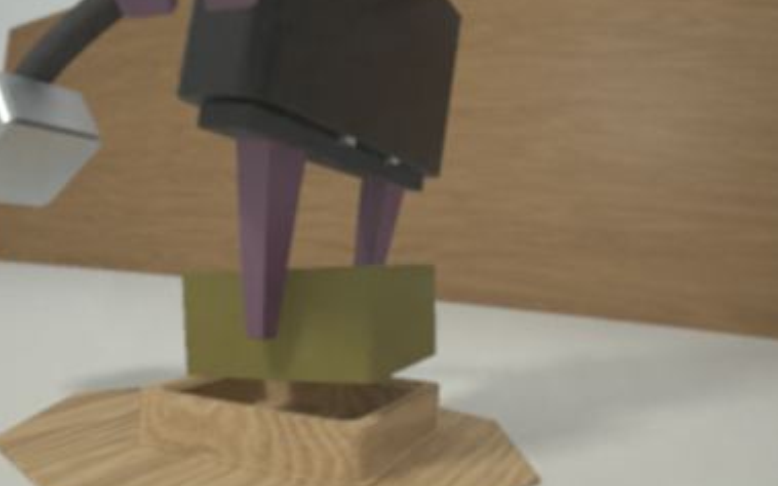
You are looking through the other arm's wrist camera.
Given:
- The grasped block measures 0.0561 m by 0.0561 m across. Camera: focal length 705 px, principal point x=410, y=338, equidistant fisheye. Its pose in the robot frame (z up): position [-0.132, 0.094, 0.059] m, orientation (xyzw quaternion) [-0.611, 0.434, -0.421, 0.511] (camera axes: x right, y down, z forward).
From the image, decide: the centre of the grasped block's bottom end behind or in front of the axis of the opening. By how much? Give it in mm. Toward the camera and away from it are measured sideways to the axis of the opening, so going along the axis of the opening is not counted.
Can't tell exactly from this view: somewhere between 6 mm in front and 7 mm behind. I'd look again from closer, or from another side.
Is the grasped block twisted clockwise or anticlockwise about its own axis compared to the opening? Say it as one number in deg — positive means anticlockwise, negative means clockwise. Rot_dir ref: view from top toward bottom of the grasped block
0
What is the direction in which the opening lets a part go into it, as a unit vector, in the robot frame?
[0.00, 0.00, -1.00]
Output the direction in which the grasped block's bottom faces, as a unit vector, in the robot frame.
[0.01, -0.09, -1.00]
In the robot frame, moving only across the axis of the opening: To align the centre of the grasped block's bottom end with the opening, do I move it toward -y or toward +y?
+y
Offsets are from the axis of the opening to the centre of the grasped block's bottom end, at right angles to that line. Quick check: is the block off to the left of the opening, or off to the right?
It's off to the right.
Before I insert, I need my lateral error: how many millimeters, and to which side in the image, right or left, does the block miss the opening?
5 mm, right
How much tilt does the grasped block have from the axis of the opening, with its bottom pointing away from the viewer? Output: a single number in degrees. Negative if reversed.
-2
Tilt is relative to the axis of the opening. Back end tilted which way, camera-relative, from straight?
Away from the camera.
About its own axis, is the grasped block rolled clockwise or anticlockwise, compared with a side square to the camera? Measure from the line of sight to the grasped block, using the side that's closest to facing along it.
Clockwise
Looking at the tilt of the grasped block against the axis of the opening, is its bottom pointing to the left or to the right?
Right
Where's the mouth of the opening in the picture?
x=299, y=386
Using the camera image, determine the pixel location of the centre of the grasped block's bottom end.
x=318, y=364
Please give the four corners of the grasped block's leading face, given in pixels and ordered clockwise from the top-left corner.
x=182, y=375, x=280, y=350, x=438, y=353, x=373, y=384
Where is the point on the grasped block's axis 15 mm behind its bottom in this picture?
x=316, y=312
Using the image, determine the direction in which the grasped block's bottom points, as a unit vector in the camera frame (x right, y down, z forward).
[0.02, 0.99, 0.11]
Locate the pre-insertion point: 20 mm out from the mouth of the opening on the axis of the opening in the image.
x=302, y=318
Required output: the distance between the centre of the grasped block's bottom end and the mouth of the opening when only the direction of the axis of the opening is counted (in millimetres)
7
